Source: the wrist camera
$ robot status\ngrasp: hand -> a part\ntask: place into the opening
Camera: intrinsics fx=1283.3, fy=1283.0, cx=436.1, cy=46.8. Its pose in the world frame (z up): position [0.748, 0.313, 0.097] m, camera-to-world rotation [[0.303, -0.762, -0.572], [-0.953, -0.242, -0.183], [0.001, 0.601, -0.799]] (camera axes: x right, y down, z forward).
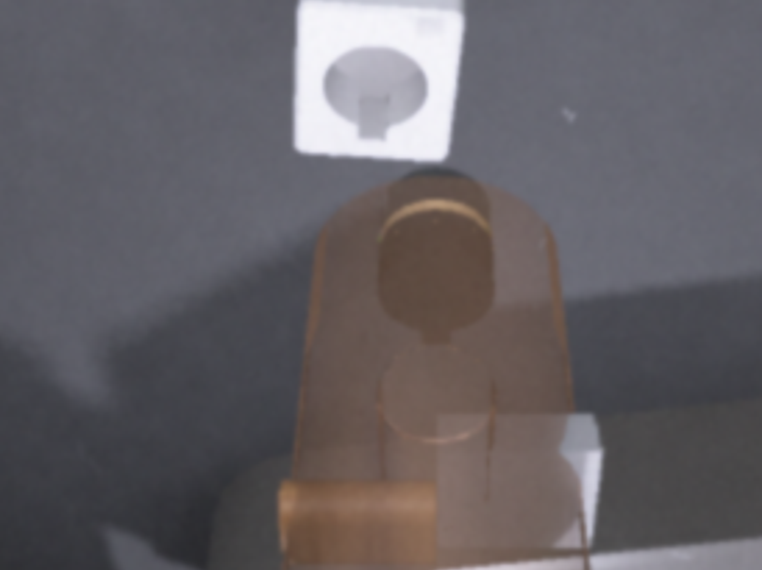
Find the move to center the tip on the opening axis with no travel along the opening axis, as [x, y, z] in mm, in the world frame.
[1.8, 5.6, 0.0]

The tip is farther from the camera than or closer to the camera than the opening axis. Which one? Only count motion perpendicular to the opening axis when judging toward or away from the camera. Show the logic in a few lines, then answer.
Tip at [436, 205], opening at [375, 87]
Gap along the axis ≈ 9.8 mm
Pushed straight in, it lands at [436, 120]
Its miss has a component of 31.3 px farther from the camera
Scale that way ≈ 9.7 px/mm
Offset = 31.3 / 9.7 = 3.2 mm
Answer: farther

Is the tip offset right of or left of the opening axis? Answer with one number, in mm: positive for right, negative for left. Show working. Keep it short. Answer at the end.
Tip at [436, 205], opening at [375, 87]
Gap along the axis ≈ 9.8 mm
Pushed straight in, it lands at [436, 120]
Its miss has a component of 61.4 px right
Scale that way ≈ 12.56 px/mm
Offset = 61.4 / 12.56 = 4.9 mm
Answer: 4.9

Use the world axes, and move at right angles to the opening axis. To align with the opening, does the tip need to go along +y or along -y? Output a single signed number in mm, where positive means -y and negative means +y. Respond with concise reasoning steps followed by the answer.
Move right ≈ -4.9 mm, along [0.27, -0.96, 0.00]
Move farther from the camera ≈ -3.2 mm, along [-0.96, -0.27, 0.00]
y: -4.9 × -0.96 + -3.2 × -0.27 = 5.6 mm
Answer: -5.6

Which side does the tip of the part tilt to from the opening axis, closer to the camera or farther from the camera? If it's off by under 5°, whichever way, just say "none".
none

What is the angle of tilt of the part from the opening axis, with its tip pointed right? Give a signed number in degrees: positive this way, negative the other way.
0

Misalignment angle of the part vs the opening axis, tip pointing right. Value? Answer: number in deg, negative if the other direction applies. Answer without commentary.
0

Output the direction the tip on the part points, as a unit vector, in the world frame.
[0.00, 0.00, -1.00]

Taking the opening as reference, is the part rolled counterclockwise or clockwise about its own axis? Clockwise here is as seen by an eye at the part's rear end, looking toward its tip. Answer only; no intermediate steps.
counterclockwise

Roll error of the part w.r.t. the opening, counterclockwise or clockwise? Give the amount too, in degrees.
counterclockwise, 5°
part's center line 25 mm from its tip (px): [436, 503]
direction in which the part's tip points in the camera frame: [0.00, -0.60, 0.80]
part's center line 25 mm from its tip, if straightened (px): [436, 503]
